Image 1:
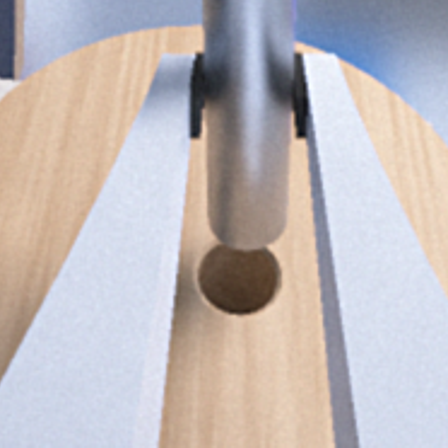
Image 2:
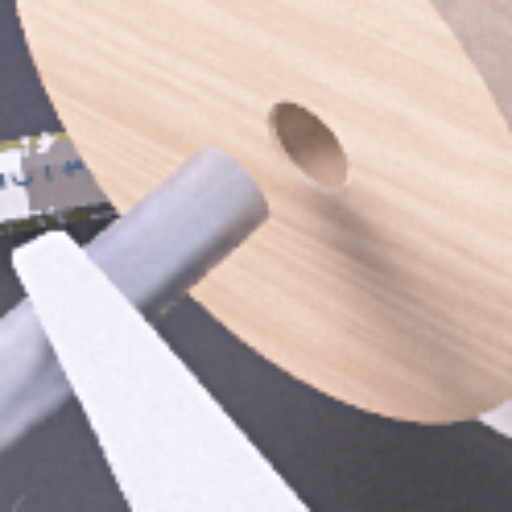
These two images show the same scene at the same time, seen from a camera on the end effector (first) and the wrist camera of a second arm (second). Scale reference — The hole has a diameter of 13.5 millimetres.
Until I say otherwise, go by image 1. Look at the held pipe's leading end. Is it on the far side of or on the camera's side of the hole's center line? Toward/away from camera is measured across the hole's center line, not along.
far side
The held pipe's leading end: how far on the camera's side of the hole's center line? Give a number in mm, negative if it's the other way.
-3.2
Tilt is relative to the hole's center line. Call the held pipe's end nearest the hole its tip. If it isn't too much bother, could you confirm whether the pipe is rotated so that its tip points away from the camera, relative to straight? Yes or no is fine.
No
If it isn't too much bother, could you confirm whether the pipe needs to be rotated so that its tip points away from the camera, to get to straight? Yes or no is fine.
Yes
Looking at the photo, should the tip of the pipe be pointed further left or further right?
It should be pointed further left.
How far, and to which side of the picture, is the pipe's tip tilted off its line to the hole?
8° to the right
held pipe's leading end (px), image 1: x=247, y=215
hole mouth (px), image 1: x=237, y=274
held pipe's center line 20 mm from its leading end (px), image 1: x=248, y=127
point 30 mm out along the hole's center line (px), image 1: x=264, y=156
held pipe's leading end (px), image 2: x=233, y=184
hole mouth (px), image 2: x=308, y=148
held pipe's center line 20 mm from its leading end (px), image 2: x=125, y=280
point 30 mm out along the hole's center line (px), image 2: x=152, y=275
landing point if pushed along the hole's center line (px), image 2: x=290, y=139
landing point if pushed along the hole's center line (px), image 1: x=238, y=256
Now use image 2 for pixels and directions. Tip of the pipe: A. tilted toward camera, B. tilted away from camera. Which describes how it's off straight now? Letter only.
A
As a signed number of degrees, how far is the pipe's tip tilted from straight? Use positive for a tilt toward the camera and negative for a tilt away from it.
+8°
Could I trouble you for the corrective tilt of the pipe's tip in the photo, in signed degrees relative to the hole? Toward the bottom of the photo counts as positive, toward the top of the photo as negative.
+2°
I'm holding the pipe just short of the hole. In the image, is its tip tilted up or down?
Up
